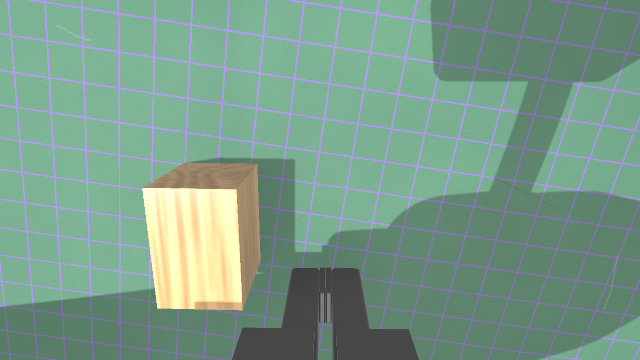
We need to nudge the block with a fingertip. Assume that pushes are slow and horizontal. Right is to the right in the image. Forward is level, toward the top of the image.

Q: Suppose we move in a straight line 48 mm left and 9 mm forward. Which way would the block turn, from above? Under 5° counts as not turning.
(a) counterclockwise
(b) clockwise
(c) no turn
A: b
